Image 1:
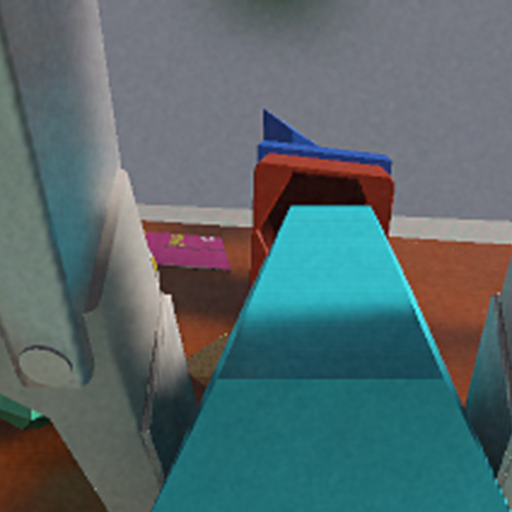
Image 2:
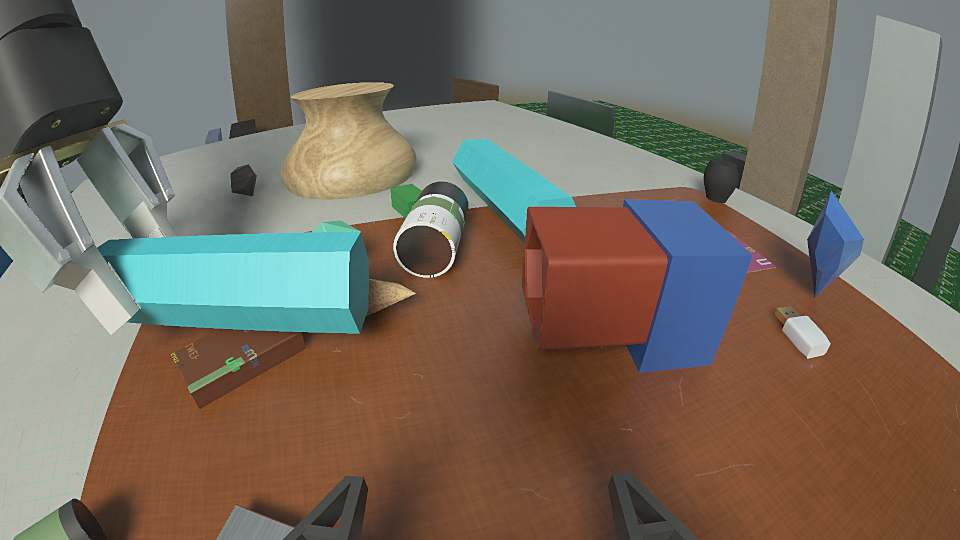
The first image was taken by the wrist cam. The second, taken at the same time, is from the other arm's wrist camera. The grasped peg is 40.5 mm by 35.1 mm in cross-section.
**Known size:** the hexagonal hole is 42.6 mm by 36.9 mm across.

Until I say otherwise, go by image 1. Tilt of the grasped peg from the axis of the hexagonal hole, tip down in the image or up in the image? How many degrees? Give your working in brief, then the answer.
Tip at x=330, y=280
50 mm back along its center line: x=330, y=328
If it were straight, that would be at x=334, y=331
The difference has a component of 3.2 px up in the image
At about 4.93 px/mm, that's 3.2 / 4.93 = 0.6 mm
Its rear end leans asin(0.6 / 50) = 1° that way, so its tip points down in the image
Answer: down, 1°
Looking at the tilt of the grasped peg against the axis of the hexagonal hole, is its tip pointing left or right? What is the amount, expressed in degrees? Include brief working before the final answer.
Tip at x=330, y=280
50 mm back along its center line: x=330, y=328
If it were straight, that would be at x=334, y=331
The difference has a component of 3.5 px left
At about 4.81 px/mm, that's 3.5 / 4.81 = 0.7 mm
Its rear end leans asin(0.7 / 50) = 1° that way, so its tip points right
Answer: right, 1°
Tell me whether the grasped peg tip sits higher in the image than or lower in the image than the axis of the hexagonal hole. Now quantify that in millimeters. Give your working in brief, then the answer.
Tip at x=330, y=280, hexagonal hole at x=320, y=237
Gap along the axis ≈ 68.9 mm
Pushed straight in, it lands at x=327, y=238
Its miss has a component of 0.9 px down in the image
Scale that way ≈ 3.16 px/mm
Offset = 0.9 / 3.16 = 0.3 mm
Answer: lower, 0.3 mm
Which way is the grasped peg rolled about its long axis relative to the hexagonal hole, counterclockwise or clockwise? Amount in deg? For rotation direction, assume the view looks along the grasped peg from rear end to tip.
counterclockwise, 6°
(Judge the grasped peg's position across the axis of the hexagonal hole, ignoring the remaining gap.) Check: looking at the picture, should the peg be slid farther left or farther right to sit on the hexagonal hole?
Farther left
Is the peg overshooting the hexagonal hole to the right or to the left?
right
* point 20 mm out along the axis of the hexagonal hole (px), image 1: x=320, y=247
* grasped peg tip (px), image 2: x=359, y=282
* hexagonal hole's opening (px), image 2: x=532, y=275
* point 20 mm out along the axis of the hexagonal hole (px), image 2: x=482, y=276
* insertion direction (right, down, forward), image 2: [1.00, -0.02, 0.06]
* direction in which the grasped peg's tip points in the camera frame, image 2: [1.00, 0.00, 0.05]
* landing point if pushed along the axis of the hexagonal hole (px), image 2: x=533, y=278
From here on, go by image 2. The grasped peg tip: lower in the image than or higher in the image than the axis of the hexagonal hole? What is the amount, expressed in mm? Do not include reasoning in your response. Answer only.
lower, 1.5 mm
